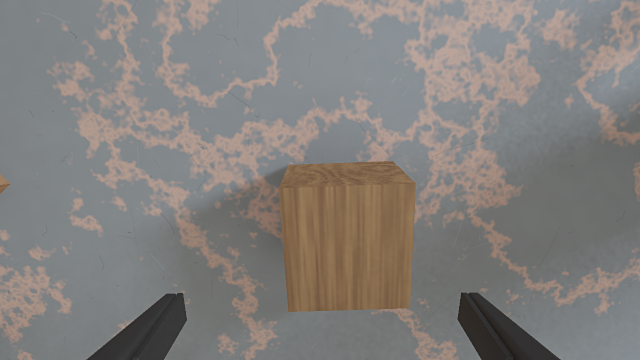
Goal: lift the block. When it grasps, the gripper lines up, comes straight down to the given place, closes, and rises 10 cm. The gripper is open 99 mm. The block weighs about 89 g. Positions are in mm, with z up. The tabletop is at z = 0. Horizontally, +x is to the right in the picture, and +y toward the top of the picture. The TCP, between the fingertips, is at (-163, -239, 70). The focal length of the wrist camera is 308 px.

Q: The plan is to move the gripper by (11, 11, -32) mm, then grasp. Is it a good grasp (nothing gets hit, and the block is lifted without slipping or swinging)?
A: Yes

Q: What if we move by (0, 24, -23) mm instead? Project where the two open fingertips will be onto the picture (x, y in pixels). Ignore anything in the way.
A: (202, 220) and (441, 219)

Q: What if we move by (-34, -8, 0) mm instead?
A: (96, 323) and (363, 322)

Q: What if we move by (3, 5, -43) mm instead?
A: (226, 238) and (428, 237)

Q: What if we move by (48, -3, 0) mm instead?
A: (318, 313) and (590, 312)

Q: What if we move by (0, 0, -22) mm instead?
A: (206, 272) and (437, 271)

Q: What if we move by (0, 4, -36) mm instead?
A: (216, 248) and (427, 247)
